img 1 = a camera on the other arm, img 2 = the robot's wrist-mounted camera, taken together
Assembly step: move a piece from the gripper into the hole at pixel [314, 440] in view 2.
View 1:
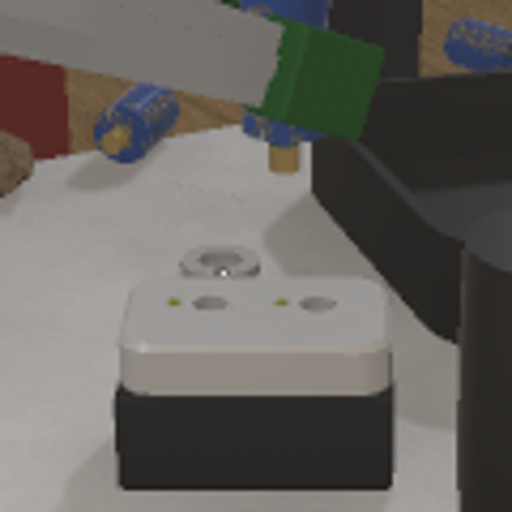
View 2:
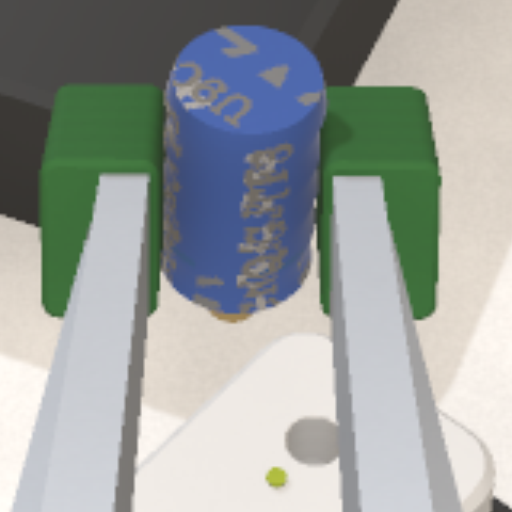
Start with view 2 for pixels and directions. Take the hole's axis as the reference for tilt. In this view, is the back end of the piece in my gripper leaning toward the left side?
No
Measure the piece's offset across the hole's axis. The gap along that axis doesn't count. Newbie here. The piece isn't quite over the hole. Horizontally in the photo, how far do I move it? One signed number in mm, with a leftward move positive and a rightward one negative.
-8.3 mm
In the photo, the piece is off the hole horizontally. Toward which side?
The left side
